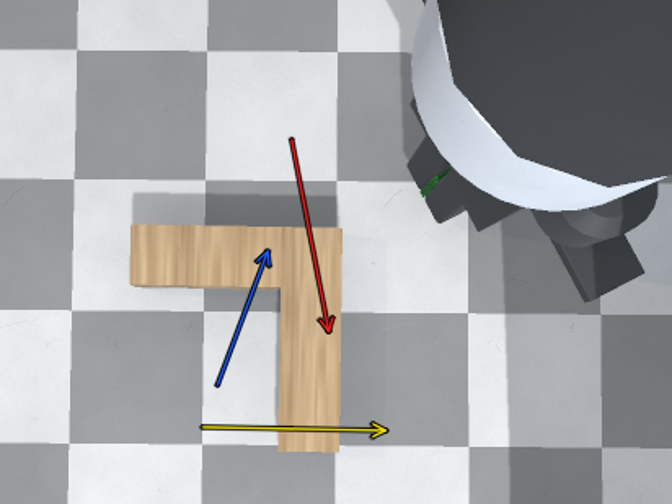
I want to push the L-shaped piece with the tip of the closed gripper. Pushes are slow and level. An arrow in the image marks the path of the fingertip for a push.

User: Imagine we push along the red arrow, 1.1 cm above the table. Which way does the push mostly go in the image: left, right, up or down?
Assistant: down

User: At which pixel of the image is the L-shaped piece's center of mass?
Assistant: (268, 306)

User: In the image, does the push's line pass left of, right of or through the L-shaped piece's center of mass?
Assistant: Right of it

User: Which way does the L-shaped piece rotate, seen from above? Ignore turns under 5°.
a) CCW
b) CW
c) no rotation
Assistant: b
